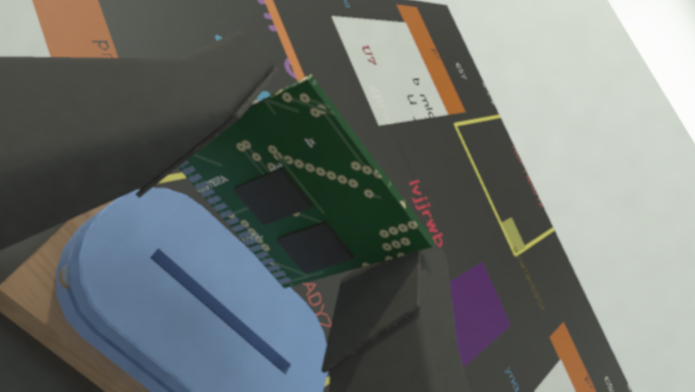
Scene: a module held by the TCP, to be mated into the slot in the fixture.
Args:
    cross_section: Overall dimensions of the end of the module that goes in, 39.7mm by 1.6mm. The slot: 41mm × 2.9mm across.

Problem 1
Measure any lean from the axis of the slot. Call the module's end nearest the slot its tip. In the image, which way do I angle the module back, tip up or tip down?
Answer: Tip down
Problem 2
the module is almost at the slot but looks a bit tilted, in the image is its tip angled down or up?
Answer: its tip is angled up.
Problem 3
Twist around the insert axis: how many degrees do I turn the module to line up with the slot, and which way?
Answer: 2°, counterclockwise
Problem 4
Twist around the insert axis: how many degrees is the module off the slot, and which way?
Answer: 2°, clockwise
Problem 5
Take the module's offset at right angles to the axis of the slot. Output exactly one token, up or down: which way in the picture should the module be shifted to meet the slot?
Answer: down
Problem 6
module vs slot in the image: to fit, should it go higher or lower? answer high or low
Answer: low
